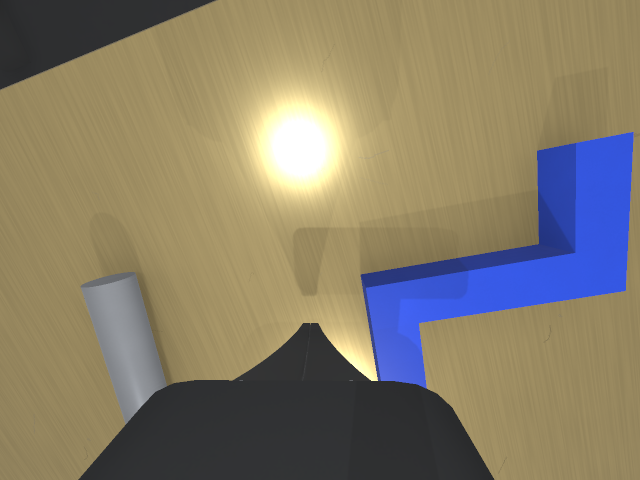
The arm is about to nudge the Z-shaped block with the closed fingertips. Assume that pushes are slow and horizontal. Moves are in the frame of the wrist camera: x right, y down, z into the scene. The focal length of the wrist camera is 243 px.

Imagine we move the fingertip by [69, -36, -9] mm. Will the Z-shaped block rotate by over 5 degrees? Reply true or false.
true

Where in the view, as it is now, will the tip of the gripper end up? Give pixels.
[435, 269]

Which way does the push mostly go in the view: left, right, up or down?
right

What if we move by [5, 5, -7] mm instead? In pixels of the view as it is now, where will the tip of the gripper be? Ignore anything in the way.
[319, 340]

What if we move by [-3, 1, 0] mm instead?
[306, 328]

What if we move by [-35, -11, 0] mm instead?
[252, 308]

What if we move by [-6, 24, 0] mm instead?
[301, 368]
